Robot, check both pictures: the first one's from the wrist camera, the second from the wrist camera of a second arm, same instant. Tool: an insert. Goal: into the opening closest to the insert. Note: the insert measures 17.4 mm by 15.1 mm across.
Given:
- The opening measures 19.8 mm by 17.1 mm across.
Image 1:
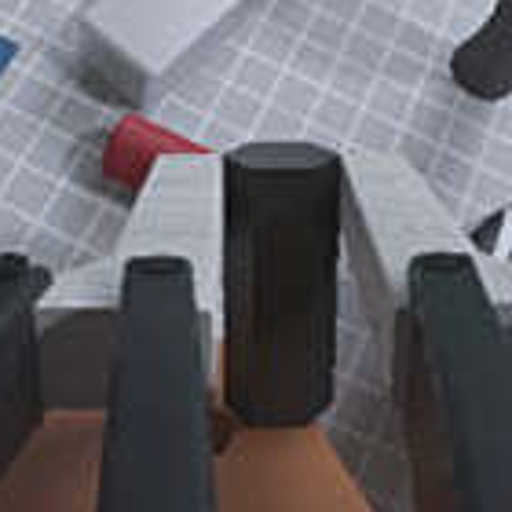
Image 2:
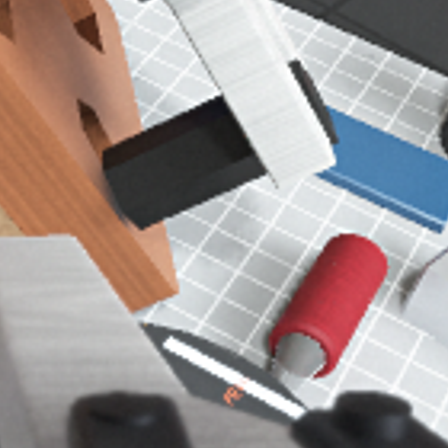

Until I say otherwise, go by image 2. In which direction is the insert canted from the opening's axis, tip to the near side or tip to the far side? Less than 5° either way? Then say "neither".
neither

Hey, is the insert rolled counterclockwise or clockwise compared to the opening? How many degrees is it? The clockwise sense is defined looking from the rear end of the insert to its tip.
Clockwise, 13.8°

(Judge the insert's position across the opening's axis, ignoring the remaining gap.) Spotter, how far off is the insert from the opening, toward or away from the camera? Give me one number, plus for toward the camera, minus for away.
+11.7 mm

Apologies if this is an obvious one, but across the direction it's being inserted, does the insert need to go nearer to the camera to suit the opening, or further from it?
further

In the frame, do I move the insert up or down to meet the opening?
up

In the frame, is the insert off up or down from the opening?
down

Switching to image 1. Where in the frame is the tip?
[278, 403]

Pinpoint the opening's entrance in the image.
[179, 429]

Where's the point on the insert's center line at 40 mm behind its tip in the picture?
[281, 158]

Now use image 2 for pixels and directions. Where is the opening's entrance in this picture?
[99, 139]

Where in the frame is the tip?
[121, 190]

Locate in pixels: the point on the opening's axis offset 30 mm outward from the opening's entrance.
[235, 74]

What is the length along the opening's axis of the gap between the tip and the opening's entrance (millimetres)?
2.2 mm

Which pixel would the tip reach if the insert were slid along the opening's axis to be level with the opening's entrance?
[111, 194]

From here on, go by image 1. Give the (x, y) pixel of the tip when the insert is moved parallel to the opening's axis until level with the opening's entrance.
[278, 415]
